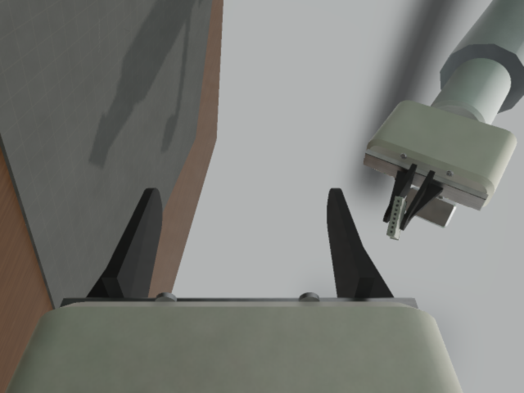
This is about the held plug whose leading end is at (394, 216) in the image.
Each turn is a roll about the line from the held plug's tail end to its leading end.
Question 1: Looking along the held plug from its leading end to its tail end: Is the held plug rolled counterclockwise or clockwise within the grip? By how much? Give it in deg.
counterclockwise, 13 degrees
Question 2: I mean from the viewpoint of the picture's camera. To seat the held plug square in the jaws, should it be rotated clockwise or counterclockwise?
clockwise
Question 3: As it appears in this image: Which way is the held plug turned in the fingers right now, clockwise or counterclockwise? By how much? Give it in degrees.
counterclockwise, 13 degrees
